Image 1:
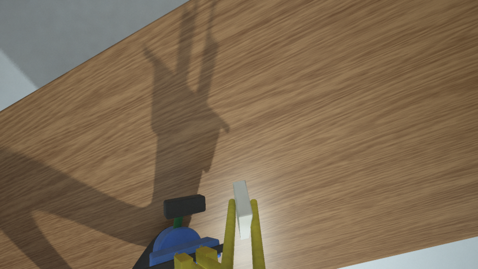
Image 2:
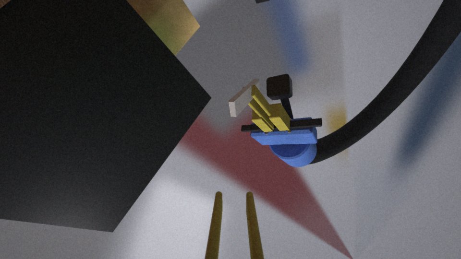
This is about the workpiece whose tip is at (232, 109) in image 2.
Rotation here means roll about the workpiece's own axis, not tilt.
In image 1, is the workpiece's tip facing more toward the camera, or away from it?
Away

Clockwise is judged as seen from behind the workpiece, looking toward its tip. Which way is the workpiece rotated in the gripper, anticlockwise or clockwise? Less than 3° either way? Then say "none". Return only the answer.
Anticlockwise
